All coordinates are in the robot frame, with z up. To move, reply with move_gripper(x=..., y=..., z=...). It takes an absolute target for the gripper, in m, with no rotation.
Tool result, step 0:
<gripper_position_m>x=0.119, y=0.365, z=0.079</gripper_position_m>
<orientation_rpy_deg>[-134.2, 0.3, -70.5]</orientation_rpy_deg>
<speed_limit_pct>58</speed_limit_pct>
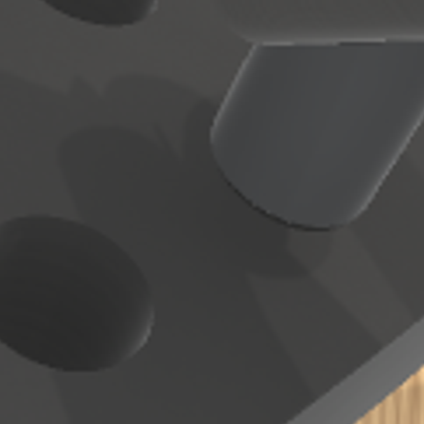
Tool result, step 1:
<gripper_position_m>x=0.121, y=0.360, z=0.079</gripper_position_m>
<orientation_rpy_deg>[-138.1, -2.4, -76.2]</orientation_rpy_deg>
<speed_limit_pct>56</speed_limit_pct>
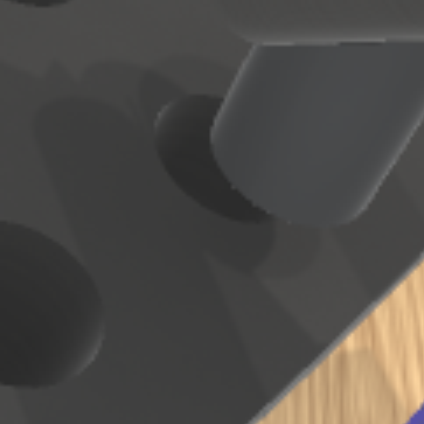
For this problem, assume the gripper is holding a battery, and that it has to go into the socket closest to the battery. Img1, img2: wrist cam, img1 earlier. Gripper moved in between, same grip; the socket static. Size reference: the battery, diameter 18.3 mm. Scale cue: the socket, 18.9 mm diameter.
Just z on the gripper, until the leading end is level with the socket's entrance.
move_gripper(x=0.121, y=0.360, z=0.069)

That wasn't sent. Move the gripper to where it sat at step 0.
move_gripper(x=0.119, y=0.365, z=0.079)
